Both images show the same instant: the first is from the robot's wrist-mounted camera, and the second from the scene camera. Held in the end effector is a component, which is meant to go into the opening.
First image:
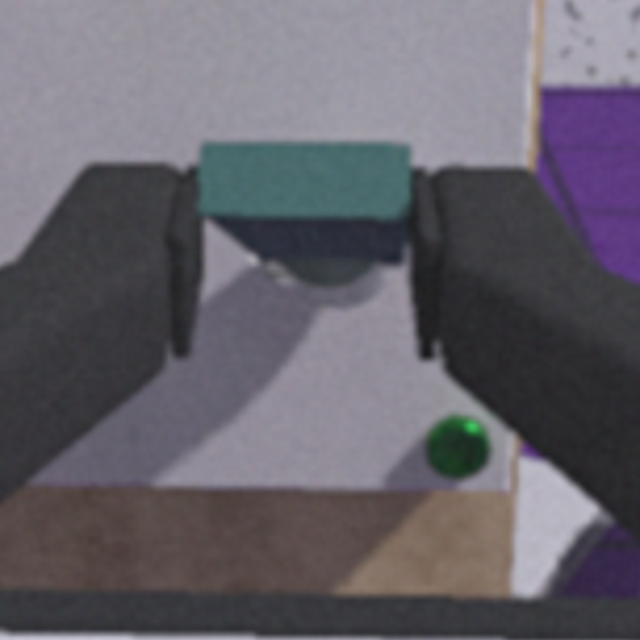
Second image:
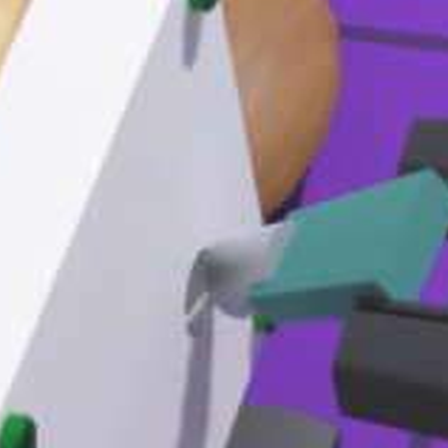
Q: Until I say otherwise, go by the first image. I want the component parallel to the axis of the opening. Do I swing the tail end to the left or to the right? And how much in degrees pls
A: 6° right

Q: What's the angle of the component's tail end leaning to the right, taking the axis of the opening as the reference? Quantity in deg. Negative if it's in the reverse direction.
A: -6

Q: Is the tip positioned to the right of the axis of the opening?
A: Yes

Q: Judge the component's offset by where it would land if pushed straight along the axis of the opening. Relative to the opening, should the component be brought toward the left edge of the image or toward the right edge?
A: It should be brought toward the left edge.

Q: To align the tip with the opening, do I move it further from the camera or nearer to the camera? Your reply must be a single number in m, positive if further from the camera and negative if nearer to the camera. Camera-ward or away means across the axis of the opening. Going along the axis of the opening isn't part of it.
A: -0.0014

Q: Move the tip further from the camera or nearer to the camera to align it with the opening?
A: Nearer

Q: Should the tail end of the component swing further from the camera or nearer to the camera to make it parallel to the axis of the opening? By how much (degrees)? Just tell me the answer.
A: 33° further
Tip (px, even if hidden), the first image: (341, 258)
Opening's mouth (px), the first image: (298, 234)
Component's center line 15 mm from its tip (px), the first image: (324, 222)
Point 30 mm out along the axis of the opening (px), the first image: (294, 363)
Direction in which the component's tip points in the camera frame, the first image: [0.15, 0.22, 0.97]
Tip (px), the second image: (233, 276)
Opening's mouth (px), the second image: (199, 292)
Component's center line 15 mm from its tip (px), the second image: (324, 259)
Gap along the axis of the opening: 0.0028 m
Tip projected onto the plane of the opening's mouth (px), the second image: (210, 273)
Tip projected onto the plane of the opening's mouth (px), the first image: (341, 247)

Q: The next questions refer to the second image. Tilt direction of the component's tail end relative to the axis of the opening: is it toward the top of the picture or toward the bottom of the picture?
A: Up

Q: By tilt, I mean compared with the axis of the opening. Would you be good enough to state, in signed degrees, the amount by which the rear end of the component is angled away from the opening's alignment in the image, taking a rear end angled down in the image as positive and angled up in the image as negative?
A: -13°

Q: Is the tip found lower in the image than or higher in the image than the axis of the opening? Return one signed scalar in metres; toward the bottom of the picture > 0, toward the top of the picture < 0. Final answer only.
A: -0.0025

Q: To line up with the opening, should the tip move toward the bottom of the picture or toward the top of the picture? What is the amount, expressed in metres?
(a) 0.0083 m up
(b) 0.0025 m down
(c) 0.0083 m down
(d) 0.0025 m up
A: b
